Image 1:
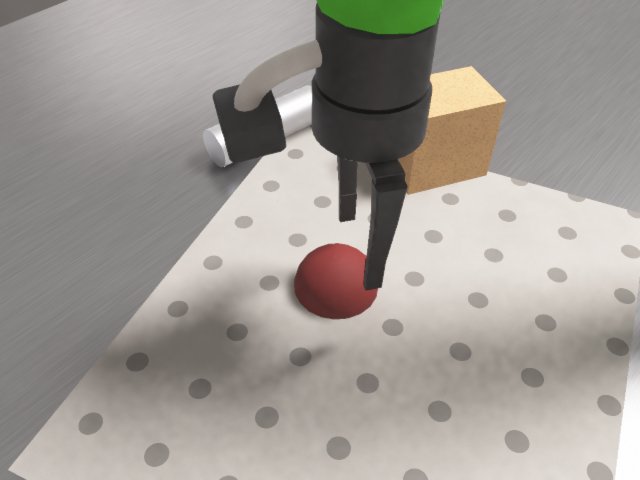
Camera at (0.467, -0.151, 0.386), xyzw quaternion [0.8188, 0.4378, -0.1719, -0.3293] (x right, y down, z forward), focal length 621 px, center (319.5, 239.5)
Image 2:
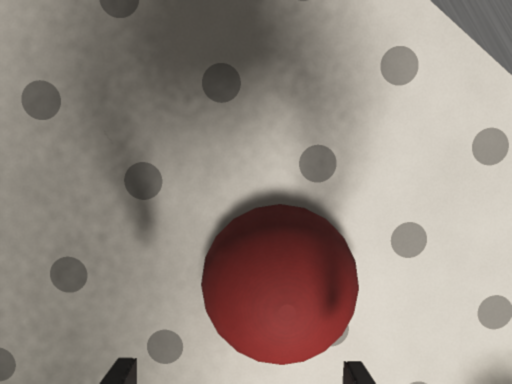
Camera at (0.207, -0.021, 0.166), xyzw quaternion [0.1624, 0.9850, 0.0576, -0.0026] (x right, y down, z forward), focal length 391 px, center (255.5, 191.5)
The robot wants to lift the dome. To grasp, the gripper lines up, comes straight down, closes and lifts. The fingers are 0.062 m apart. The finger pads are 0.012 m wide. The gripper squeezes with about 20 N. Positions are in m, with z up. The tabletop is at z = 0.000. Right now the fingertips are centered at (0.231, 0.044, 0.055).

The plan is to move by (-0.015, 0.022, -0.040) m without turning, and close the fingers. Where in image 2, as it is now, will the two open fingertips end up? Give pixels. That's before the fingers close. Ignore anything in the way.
(217, 356) and (368, 358)

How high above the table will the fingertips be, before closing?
0.015 m

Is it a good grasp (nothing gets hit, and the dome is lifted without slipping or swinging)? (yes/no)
no
